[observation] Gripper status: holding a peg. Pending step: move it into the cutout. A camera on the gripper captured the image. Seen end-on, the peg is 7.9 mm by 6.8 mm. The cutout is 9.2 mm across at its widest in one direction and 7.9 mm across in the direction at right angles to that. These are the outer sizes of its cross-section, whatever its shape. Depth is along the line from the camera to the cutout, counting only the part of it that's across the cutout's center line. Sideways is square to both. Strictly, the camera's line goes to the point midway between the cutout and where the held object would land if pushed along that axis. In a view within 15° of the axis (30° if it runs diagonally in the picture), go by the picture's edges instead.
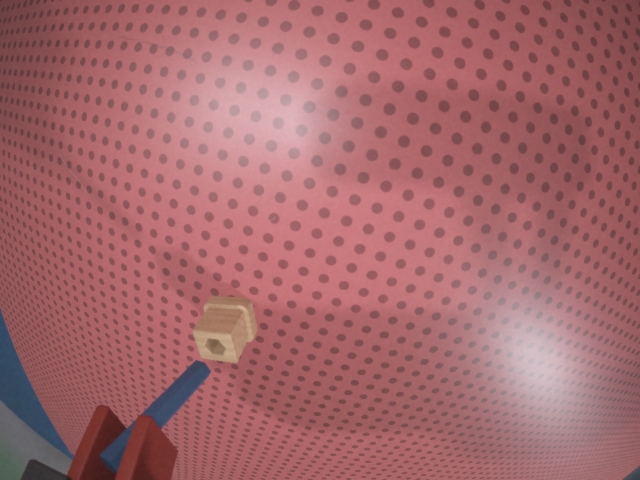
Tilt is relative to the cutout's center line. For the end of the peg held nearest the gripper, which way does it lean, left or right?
left
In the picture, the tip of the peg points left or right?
right
